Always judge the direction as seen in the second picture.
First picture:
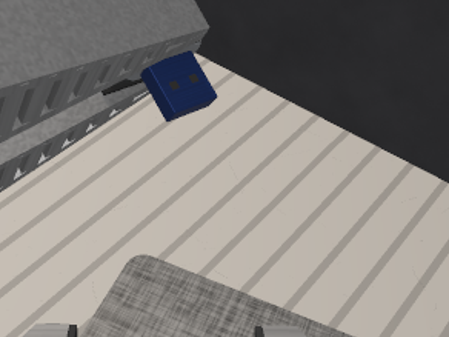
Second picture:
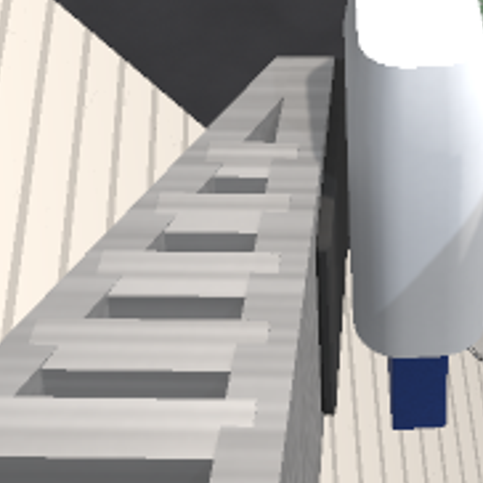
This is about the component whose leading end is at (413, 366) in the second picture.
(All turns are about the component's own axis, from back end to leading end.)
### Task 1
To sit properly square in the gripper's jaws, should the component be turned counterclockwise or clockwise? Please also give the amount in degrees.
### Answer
5° clockwise

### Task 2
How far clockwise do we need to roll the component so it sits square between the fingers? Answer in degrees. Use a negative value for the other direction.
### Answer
5
